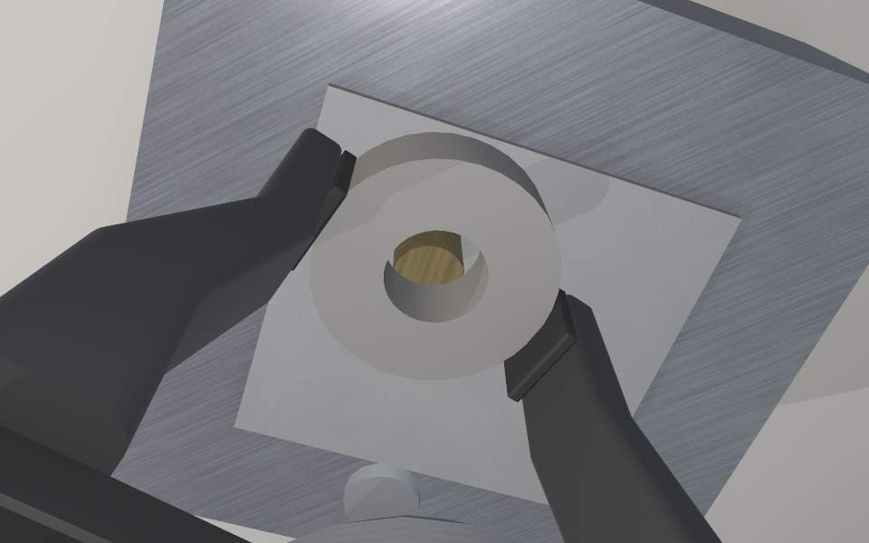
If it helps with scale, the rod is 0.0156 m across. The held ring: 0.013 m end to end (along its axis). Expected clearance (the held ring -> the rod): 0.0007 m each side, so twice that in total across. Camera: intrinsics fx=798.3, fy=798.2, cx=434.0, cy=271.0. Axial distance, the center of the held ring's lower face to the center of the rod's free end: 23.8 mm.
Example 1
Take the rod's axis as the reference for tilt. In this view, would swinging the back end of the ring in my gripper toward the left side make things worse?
No

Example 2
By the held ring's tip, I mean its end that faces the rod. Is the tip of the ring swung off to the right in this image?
No.

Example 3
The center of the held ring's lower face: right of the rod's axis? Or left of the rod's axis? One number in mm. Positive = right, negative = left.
1.0

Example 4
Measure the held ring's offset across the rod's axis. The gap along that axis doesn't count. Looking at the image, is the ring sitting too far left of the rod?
No

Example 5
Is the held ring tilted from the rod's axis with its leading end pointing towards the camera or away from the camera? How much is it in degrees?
towards, 1.3°

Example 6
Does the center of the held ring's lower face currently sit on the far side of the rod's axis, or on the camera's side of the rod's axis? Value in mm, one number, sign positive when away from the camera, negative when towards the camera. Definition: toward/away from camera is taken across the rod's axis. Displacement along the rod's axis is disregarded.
-19.6

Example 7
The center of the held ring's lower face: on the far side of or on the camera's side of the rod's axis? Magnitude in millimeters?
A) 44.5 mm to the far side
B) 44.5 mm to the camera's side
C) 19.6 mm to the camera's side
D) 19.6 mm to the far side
C
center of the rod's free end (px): (428, 278)
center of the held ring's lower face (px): (432, 243)
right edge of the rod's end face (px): (464, 277)
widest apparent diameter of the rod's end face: 73 px
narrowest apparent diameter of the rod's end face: 64 px
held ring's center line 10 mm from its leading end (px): (435, 270)
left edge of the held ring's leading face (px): (316, 247)
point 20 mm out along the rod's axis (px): (429, 327)
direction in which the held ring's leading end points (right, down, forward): [-0.04, -0.48, 0.88]
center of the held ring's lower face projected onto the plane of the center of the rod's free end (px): (431, 192)
